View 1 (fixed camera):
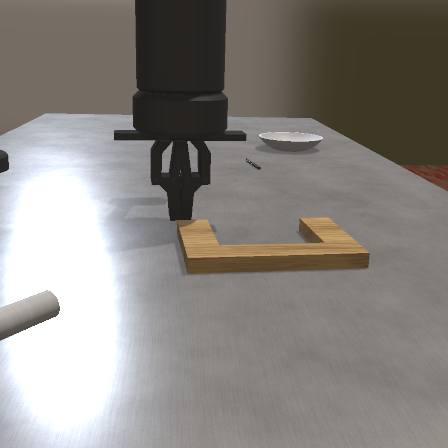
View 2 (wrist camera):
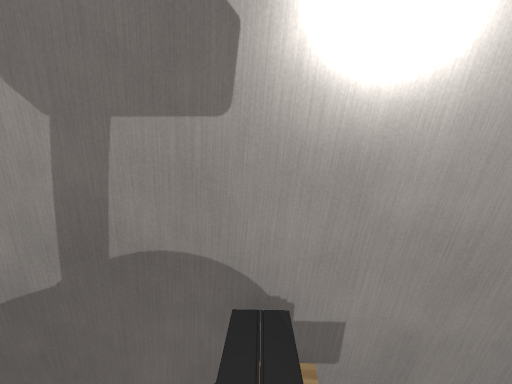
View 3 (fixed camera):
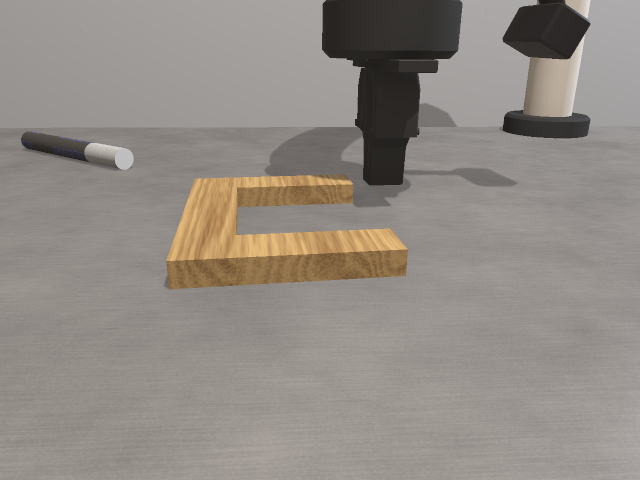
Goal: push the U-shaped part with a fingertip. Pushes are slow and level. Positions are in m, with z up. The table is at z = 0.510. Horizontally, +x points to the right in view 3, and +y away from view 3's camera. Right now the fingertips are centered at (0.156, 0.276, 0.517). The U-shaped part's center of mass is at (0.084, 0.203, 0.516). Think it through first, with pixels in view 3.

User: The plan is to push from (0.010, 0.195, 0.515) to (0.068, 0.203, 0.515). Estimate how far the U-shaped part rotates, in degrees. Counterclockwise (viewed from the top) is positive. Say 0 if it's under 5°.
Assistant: Center of mass: (259, 218)
Path: (107, 224) to (226, 220)
Looking along the push, its line passes 0.002 m left of the center of mass.
That leaves almost no lever to turn it.
Answer: 0
